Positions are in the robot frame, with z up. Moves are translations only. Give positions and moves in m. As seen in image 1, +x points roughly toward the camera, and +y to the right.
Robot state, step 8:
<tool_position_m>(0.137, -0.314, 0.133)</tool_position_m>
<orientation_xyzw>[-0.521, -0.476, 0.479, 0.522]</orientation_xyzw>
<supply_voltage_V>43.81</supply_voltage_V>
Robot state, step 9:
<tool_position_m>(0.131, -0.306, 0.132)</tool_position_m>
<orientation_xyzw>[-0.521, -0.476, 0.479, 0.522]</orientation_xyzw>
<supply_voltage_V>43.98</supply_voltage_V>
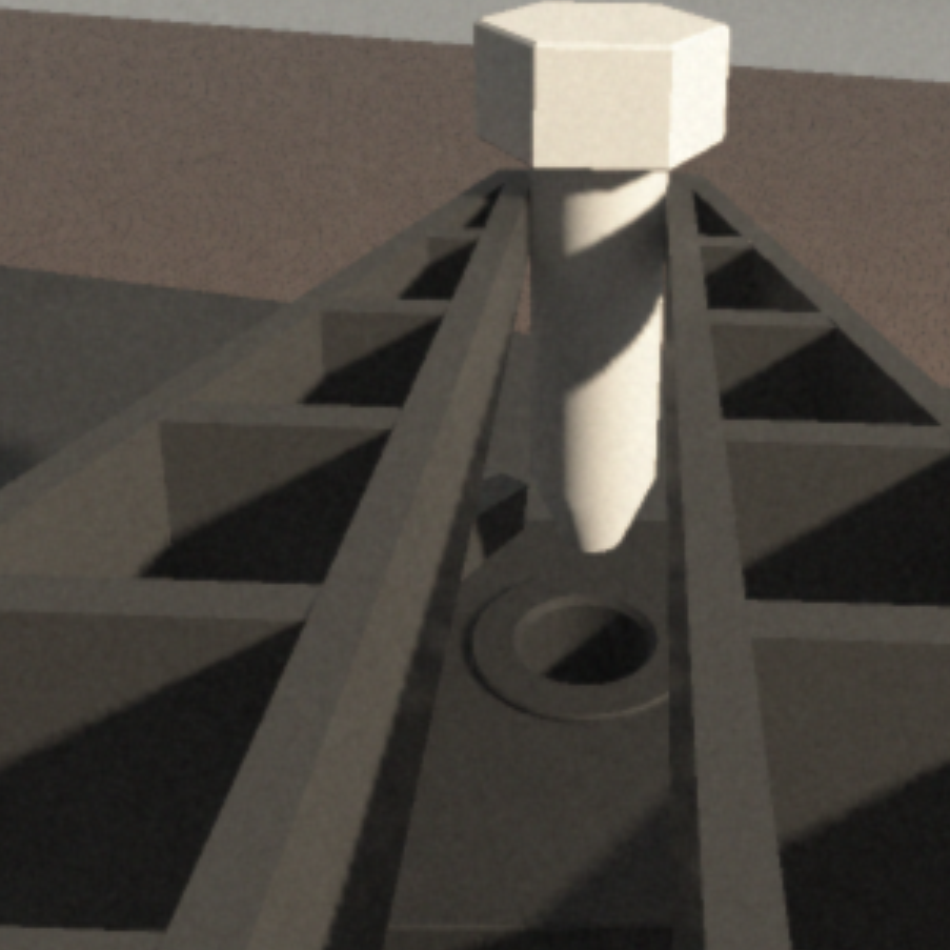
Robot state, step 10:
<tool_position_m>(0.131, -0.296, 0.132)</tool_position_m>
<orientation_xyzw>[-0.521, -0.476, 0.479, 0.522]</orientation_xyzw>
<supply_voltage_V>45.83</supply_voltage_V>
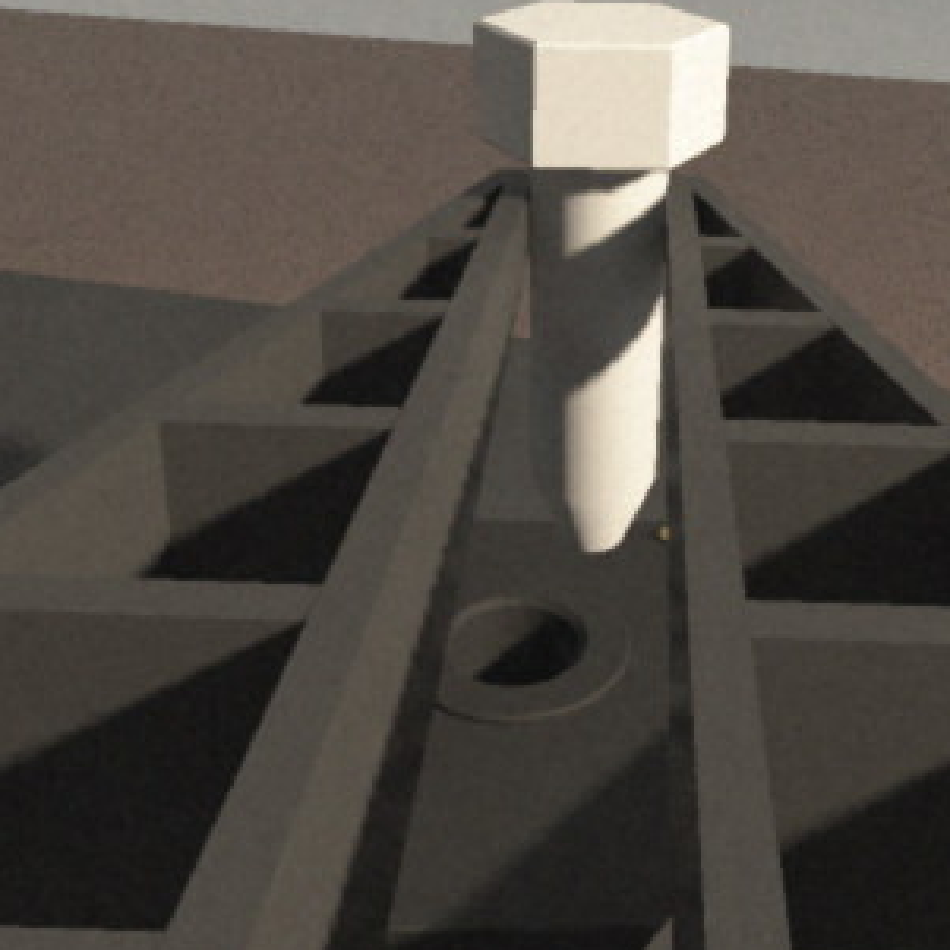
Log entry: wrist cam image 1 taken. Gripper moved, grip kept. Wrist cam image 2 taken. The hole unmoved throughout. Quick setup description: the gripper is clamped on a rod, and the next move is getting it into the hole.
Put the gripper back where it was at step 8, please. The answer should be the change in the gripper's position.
(0.006, -0.018, 0.001)
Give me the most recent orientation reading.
[-0.521, -0.476, 0.479, 0.522]
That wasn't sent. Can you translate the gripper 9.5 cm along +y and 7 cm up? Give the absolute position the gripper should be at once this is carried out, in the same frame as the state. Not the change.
(0.131, -0.201, 0.202)
